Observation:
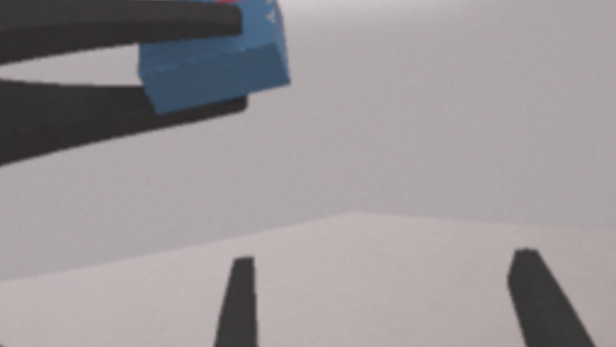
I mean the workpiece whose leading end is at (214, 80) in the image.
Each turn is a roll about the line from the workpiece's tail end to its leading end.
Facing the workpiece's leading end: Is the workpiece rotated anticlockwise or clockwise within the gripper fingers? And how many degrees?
anticlockwise, 12°
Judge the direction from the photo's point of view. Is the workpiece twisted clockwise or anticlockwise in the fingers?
anticlockwise
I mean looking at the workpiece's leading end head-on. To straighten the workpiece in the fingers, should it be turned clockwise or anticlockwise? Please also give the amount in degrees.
clockwise, 12°
